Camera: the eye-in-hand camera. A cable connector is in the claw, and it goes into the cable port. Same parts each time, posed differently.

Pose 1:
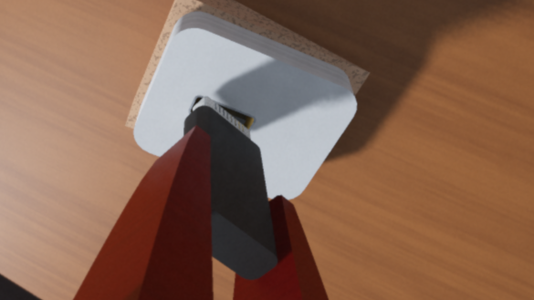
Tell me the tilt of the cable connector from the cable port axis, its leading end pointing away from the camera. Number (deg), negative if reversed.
1

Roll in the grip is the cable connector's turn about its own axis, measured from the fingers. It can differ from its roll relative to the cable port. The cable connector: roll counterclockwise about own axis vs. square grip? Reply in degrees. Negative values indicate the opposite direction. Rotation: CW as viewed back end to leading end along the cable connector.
0

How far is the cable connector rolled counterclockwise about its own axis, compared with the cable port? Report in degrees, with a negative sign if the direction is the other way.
-20
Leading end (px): [221, 119]
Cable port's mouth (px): [222, 115]

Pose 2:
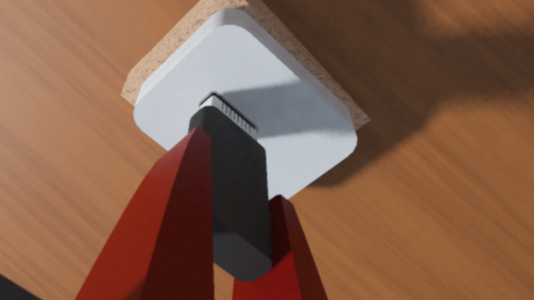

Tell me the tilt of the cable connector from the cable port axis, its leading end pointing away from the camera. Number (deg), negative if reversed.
0

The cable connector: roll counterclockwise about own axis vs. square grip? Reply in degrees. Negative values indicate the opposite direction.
0

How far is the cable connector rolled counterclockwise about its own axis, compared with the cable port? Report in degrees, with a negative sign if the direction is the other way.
0
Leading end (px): [228, 119]
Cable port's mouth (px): [229, 117]

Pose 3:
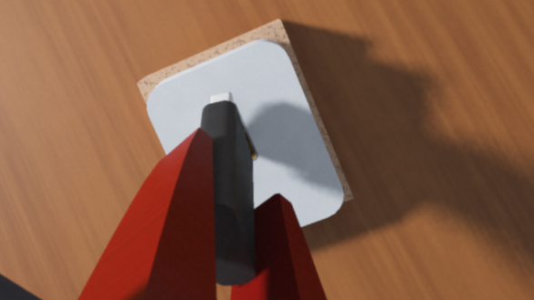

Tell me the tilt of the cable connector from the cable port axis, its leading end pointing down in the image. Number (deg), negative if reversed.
-20

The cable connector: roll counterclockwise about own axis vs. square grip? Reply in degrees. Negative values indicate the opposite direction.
-31

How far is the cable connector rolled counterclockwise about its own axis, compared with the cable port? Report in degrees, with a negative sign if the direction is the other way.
-9
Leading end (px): [228, 119]
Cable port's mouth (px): [235, 133]

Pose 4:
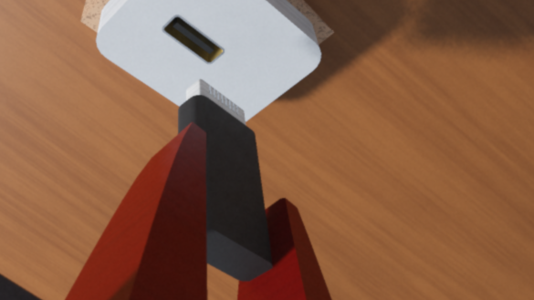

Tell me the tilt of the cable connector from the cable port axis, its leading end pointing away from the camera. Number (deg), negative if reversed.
0

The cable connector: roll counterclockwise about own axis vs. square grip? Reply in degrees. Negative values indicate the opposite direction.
-2

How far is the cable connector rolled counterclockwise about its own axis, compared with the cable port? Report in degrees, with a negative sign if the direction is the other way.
-2
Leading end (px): [215, 100]
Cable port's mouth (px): [193, 40]

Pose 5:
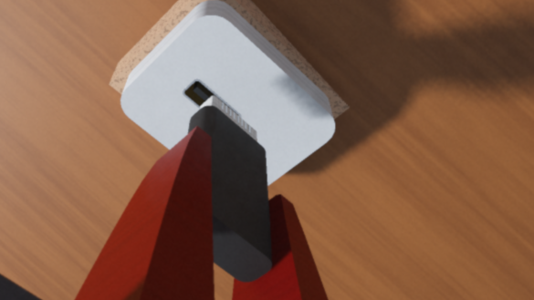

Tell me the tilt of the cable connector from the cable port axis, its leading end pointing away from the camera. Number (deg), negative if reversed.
0

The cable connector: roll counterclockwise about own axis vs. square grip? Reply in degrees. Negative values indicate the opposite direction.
0

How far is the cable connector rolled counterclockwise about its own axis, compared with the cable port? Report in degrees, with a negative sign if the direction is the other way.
0
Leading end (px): [228, 119]
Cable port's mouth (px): [212, 104]

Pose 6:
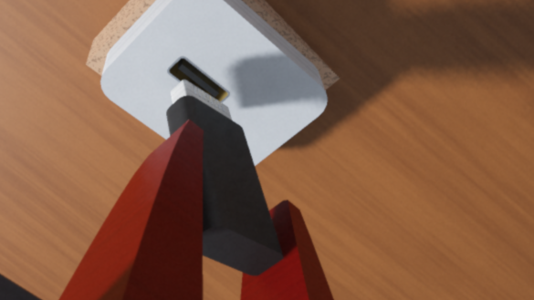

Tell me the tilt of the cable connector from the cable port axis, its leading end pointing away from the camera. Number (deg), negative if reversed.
-7

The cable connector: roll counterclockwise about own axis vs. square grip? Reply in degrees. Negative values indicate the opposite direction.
0

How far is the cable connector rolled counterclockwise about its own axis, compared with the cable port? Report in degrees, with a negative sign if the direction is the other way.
0
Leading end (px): [200, 99]
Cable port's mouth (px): [198, 82]

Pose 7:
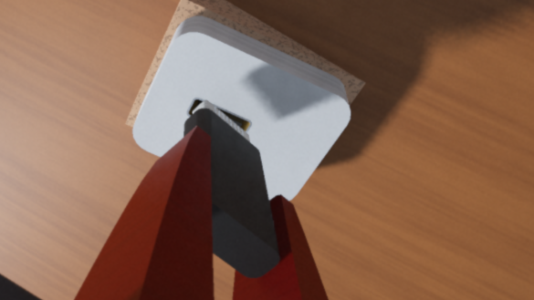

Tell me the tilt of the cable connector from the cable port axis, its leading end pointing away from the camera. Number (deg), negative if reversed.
4

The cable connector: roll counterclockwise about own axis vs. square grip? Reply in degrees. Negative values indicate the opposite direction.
0

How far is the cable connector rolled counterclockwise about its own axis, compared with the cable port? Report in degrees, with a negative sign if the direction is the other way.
-19
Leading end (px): [221, 123]
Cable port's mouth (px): [219, 118]

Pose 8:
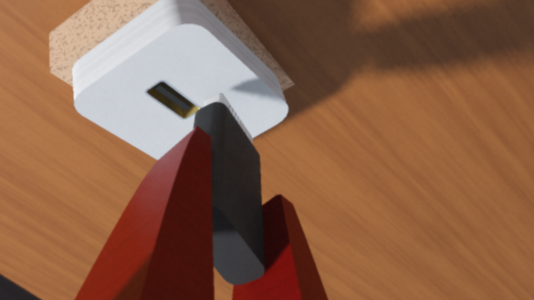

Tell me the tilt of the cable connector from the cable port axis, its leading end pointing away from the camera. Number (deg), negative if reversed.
22

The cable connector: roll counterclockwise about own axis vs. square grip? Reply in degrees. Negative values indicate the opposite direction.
-15

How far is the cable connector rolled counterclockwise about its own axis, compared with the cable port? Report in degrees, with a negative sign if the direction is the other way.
-5
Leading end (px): [228, 119]
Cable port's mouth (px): [173, 100]
